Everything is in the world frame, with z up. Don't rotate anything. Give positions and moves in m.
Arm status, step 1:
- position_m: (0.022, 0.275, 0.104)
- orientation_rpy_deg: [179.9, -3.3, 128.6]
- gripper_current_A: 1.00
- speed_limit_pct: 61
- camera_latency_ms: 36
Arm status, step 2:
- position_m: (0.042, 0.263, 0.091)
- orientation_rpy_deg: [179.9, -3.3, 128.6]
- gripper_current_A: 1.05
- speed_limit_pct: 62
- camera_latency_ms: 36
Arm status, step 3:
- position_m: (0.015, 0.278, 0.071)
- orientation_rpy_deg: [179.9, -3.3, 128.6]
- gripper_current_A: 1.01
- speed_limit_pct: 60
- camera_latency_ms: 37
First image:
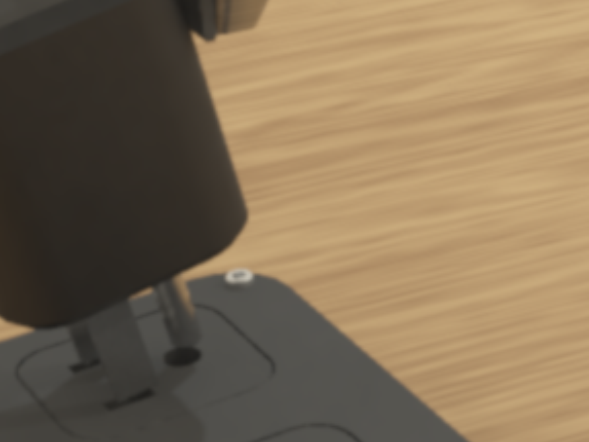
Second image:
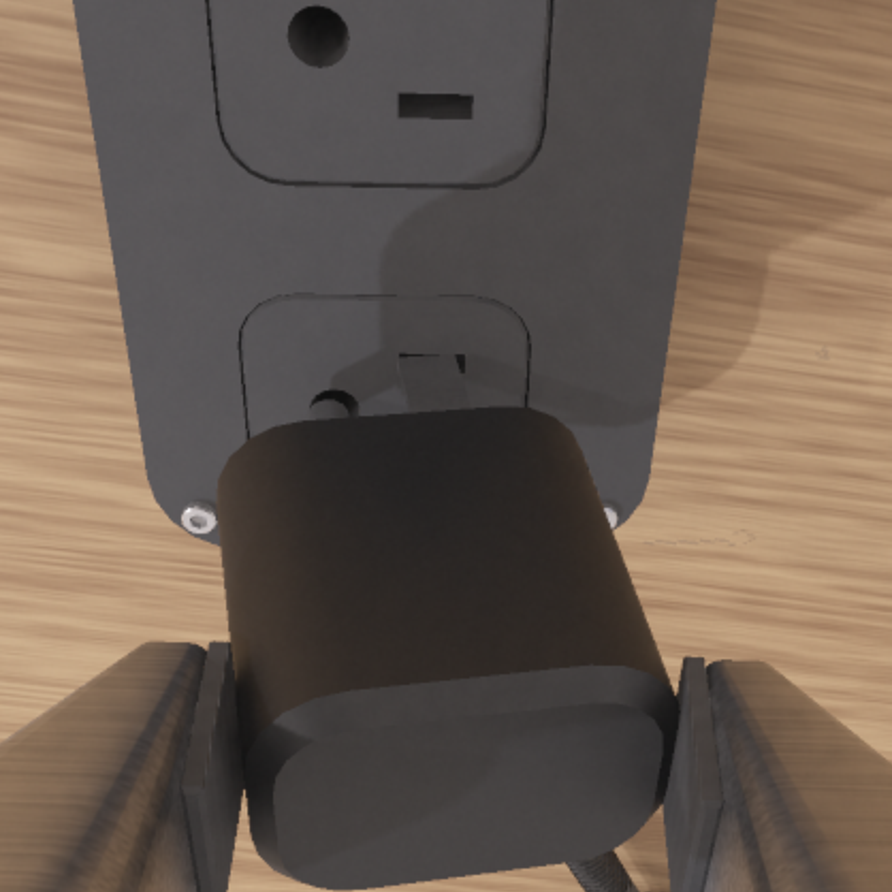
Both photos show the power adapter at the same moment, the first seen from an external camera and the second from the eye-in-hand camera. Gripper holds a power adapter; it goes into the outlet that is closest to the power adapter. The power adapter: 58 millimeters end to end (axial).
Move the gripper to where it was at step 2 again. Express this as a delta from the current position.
(0.027, -0.015, 0.020)

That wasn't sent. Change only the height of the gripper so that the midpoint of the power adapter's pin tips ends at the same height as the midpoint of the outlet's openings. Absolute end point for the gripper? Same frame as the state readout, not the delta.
(0.015, 0.278, 0.069)
